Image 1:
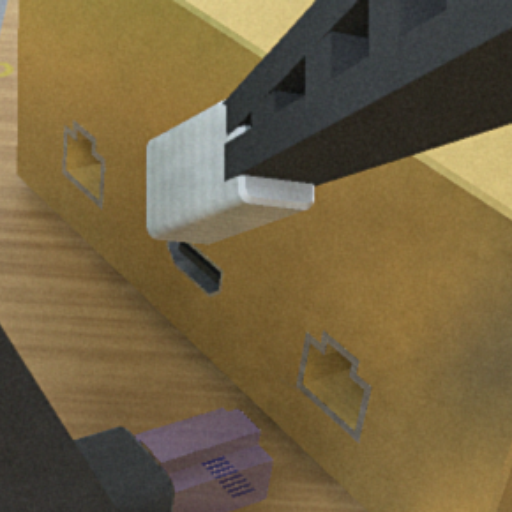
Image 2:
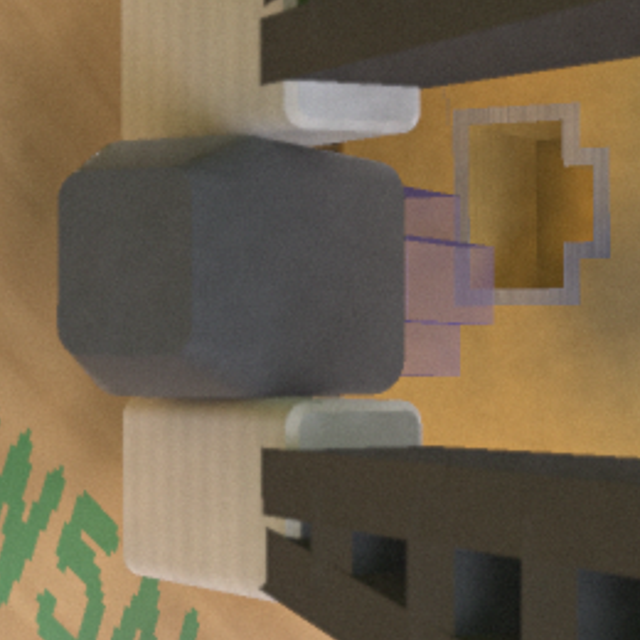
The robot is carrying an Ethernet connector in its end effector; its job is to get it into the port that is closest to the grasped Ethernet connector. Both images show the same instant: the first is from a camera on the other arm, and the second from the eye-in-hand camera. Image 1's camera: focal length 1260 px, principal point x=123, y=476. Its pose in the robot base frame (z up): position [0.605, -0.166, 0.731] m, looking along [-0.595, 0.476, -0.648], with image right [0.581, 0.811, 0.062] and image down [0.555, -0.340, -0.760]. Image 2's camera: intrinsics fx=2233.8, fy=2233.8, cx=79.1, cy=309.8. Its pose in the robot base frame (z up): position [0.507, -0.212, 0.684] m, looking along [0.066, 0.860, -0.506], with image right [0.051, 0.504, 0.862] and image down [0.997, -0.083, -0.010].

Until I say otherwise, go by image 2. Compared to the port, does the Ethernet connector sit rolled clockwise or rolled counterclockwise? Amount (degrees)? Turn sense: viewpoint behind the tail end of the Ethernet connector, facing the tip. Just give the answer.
0 deg
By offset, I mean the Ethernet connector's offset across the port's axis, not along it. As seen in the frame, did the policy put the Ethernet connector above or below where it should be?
Below
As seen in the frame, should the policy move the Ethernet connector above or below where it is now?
Above
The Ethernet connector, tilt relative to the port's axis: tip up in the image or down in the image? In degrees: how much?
Down, 1 deg
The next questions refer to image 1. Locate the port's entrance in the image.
x=332, y=386
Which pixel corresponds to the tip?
x=245, y=452
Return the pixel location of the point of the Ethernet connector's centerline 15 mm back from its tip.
x=145, y=485
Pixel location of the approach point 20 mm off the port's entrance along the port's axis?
x=211, y=425
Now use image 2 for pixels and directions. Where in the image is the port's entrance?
x=516, y=205
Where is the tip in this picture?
x=414, y=287
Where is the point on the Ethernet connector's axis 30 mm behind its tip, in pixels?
x=203, y=269
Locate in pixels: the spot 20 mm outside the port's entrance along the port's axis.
x=411, y=190
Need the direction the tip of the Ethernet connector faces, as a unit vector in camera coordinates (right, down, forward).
[0.51, 0.02, 0.86]
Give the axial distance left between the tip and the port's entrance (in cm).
1.9 cm
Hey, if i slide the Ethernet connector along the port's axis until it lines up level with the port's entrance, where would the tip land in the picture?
x=512, y=291
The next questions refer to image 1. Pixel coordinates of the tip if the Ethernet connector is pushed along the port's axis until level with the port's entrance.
x=360, y=413
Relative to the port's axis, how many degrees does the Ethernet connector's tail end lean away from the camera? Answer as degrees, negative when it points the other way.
1
